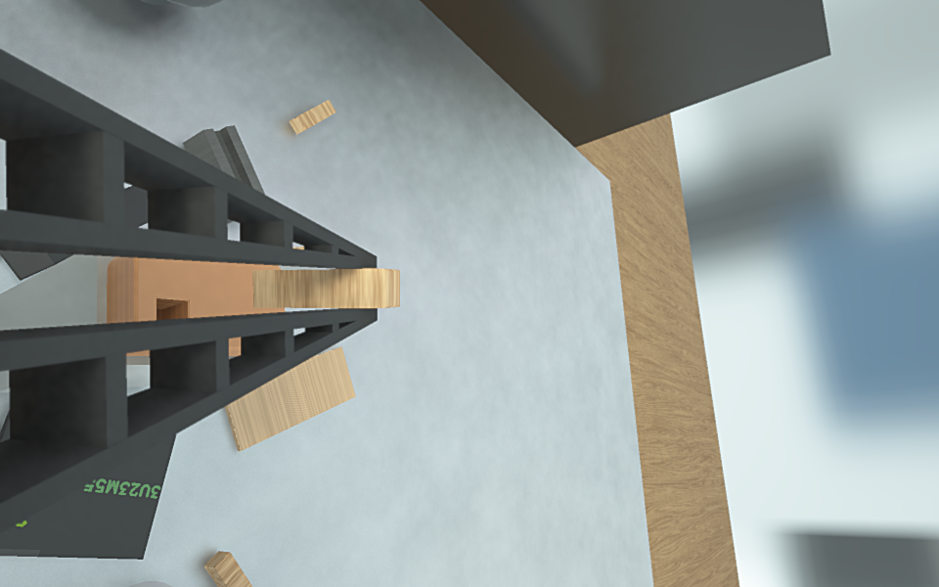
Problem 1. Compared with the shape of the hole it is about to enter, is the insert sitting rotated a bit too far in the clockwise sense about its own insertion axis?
No
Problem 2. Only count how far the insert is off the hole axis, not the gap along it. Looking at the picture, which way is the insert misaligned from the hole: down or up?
Down
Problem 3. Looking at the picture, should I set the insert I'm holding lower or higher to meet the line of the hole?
higher
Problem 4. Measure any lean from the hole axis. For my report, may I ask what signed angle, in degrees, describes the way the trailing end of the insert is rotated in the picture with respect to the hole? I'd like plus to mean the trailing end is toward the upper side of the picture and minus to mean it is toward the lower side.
-14.9°
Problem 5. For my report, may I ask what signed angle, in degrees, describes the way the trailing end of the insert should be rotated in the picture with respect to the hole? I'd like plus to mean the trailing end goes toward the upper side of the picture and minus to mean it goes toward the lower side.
+14.9°
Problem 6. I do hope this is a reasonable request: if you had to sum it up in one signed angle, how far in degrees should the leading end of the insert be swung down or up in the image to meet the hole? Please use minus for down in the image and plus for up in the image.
-14.9°
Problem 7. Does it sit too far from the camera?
No.
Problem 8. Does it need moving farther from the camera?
Yes.
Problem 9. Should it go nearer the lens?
No
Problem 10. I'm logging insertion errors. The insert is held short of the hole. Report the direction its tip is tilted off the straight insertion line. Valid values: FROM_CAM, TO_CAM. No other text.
TO_CAM
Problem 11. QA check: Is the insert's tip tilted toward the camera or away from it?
The tip is tilted 15.7° toward the camera.
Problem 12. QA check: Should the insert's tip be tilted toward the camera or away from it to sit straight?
The tip should be tilted 15.7° away from the camera.
